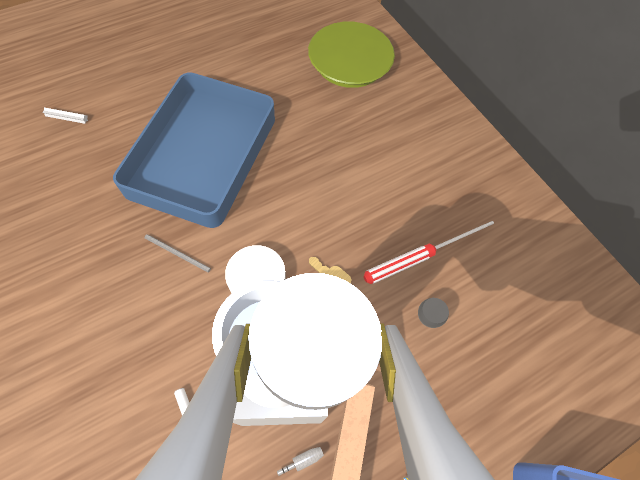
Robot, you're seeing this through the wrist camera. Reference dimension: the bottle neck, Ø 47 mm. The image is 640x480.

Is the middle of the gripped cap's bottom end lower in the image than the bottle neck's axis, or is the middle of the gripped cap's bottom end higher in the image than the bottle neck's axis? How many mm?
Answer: 6.7 mm lower
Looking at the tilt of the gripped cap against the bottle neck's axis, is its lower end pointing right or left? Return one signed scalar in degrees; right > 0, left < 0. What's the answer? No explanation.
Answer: -2
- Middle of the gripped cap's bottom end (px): [313, 343]
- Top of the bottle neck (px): [266, 330]
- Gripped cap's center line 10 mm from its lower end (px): [315, 338]
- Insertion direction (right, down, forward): [-0.03, 0.43, 0.90]
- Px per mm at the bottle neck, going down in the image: 2.3
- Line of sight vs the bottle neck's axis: 14°
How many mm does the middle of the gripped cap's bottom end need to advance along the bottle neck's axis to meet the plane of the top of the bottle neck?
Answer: Can't tell exactly when looking along the axis: probably 0 to 8 mm. A look from the side would settle it.
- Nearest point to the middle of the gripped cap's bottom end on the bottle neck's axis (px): [265, 327]
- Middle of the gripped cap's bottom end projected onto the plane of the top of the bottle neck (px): [313, 345]
